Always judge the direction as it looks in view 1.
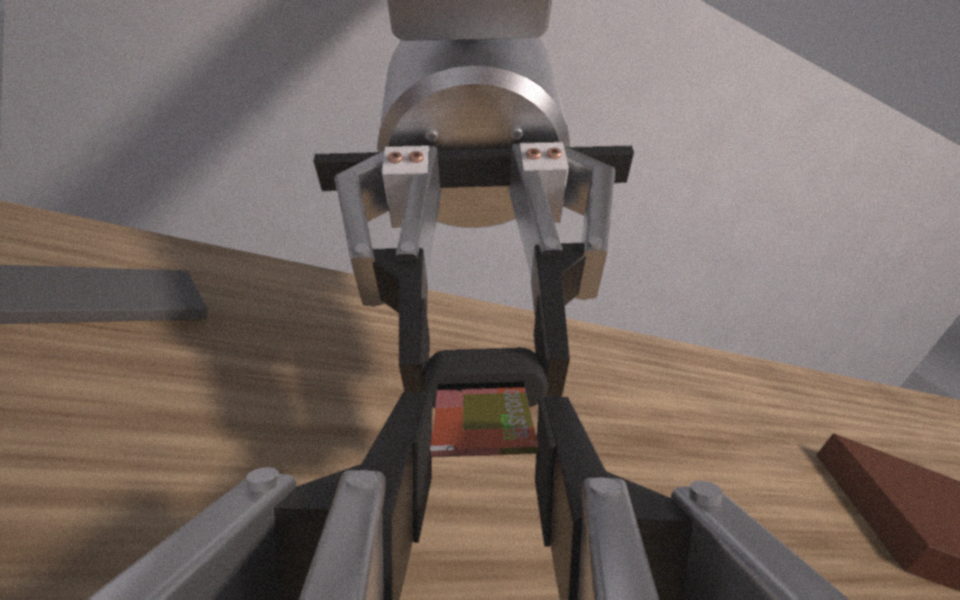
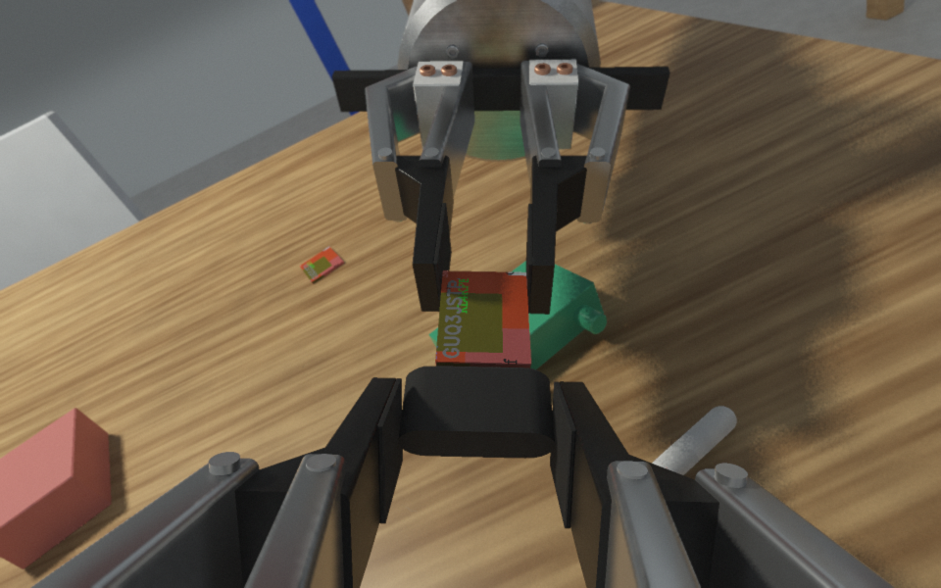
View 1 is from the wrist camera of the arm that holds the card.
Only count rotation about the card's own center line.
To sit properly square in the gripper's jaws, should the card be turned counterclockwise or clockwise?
Clockwise

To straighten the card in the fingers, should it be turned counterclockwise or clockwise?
Clockwise
